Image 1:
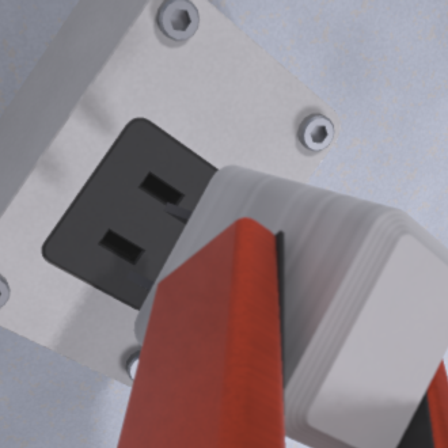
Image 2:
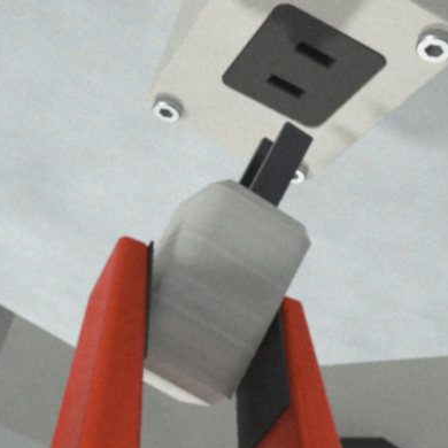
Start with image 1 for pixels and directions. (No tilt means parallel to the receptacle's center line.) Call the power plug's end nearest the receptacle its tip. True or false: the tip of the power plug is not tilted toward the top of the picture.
True

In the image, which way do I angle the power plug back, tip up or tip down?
Tip up

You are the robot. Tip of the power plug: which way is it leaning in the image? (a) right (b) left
b

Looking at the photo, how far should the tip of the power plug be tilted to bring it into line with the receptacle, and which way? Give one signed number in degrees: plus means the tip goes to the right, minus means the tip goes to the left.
15°

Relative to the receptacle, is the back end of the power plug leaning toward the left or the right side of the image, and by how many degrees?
Toward the right side, 15 degrees

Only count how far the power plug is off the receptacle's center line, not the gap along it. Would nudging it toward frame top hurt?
Yes

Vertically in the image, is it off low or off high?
High

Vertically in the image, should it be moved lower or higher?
Lower

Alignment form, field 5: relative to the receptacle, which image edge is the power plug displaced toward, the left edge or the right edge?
Left edge

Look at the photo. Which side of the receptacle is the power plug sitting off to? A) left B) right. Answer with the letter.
A

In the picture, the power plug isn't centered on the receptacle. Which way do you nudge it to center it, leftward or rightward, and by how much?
Rightward, 1.1 mm
